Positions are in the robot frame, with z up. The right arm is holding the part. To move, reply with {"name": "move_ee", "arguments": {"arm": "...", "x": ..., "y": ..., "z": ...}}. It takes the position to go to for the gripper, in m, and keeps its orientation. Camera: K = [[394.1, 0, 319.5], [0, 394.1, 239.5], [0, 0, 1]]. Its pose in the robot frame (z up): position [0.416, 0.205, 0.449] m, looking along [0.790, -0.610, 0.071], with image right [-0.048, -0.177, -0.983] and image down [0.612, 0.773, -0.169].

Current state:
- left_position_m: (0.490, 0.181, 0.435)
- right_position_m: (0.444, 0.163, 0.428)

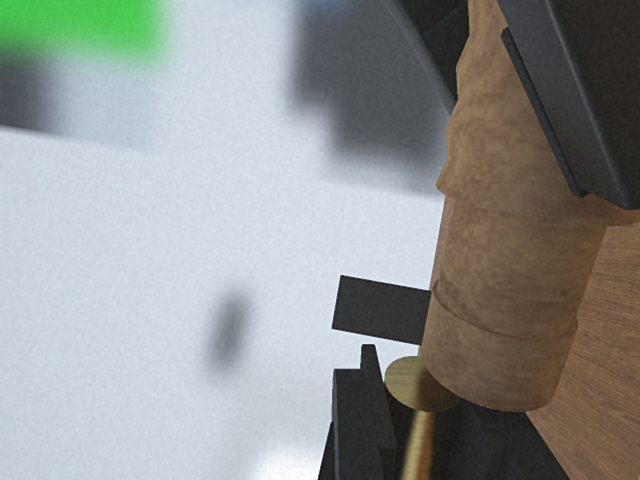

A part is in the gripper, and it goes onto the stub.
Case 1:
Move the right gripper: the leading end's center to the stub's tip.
{"name": "move_ee", "arguments": {"arm": "right", "x": 0.447, "y": 0.166, "z": 0.436}}
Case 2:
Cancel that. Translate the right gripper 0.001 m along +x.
{"name": "move_ee", "arguments": {"arm": "right", "x": 0.445, "y": 0.163, "z": 0.428}}
